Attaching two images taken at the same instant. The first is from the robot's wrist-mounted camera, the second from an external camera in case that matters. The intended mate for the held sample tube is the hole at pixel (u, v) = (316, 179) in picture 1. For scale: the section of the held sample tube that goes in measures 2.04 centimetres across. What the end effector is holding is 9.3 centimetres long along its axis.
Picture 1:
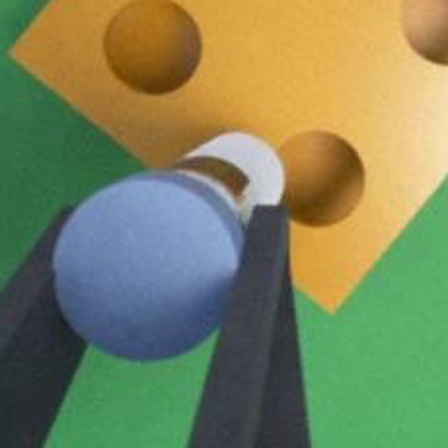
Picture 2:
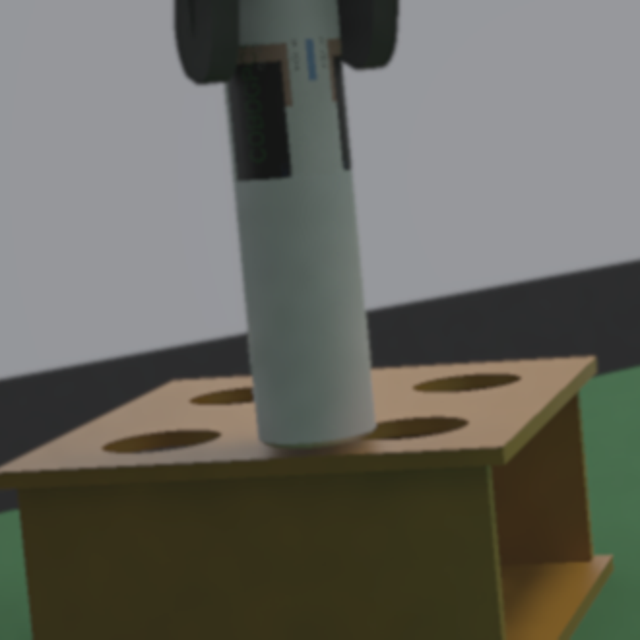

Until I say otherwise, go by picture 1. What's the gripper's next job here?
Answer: Shift the held sample tube 17.1 mm right. Then slide it straight in.
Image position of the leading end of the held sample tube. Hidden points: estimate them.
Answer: (237, 179)
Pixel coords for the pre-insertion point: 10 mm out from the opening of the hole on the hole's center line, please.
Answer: (313, 185)
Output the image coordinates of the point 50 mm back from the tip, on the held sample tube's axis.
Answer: (199, 217)
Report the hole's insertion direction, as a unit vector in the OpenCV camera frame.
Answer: [-0.02, -0.05, 1.00]
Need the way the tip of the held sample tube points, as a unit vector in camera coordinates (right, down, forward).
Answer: [-0.02, -0.05, 1.00]
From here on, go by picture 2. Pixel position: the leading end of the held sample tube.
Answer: (317, 437)
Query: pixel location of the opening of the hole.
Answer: (408, 428)
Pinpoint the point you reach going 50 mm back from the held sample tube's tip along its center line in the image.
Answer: (290, 149)
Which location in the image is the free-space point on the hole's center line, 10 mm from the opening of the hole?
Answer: (403, 372)
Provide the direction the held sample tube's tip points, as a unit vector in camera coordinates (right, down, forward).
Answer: [0.08, 0.99, 0.07]
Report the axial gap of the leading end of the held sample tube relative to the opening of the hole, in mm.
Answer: 1.2 mm
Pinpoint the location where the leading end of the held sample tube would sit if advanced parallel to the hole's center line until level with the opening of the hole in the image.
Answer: (318, 444)
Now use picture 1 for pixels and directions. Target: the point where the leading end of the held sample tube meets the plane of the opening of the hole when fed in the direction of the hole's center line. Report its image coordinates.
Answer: (238, 178)
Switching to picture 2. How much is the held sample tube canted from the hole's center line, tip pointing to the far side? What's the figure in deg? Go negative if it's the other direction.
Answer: 0
